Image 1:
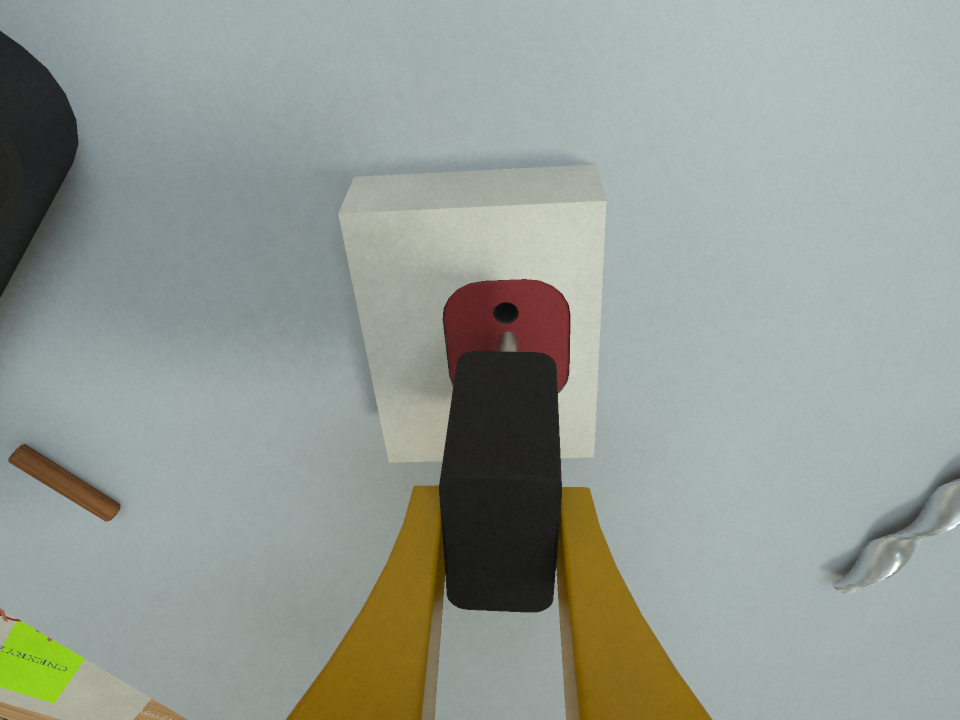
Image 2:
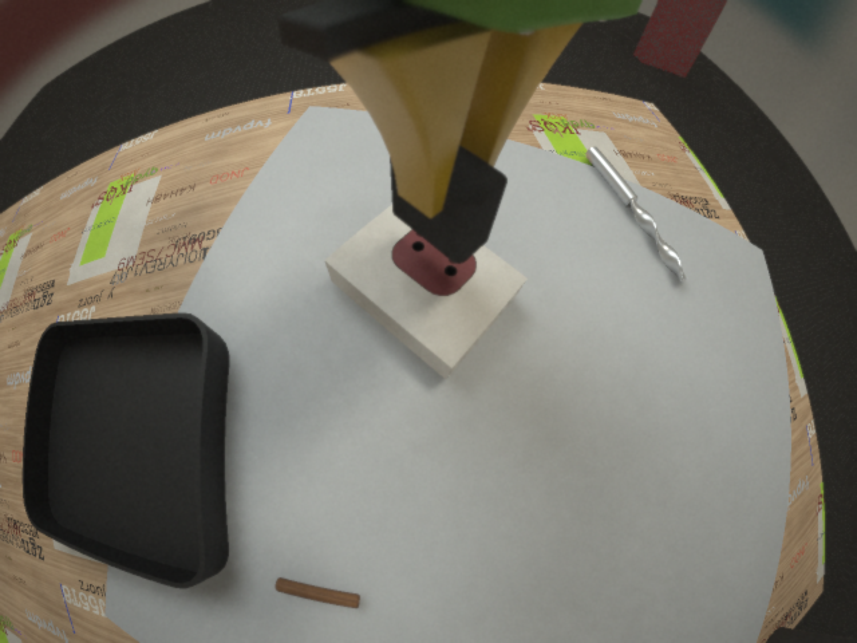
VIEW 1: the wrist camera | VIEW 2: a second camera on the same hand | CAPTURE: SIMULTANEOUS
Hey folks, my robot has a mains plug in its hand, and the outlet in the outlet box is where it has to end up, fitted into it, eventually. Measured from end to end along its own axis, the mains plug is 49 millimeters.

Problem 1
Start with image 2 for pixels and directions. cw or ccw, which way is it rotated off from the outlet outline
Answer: cw

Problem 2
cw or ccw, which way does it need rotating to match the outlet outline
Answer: ccw

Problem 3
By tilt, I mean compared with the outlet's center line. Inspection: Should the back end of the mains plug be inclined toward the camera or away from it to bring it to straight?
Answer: The back end should be inclined 1.5° away from the camera.

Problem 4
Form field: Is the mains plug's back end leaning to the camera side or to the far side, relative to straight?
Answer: The back end leans 1.5° to the camera side.

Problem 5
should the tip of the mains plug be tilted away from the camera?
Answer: no
